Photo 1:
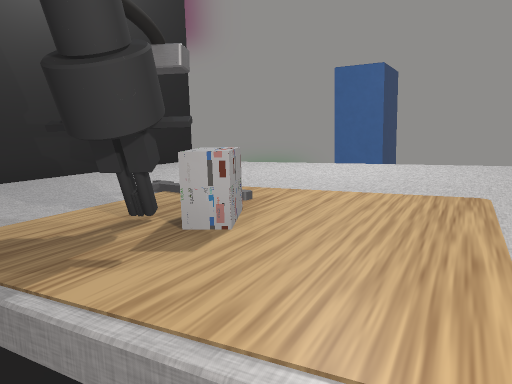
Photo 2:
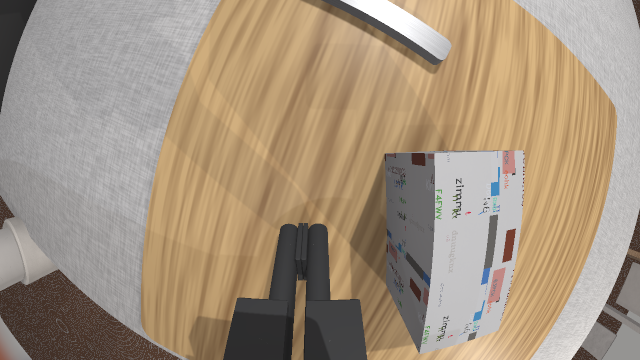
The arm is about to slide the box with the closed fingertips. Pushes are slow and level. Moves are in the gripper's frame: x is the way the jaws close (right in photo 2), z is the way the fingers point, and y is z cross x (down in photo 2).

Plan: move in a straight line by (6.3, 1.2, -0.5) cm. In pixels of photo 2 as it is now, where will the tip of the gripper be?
(412, 250)

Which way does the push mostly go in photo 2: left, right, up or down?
right

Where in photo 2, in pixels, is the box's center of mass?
(443, 236)

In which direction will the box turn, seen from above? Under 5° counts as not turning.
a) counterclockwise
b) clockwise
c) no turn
a
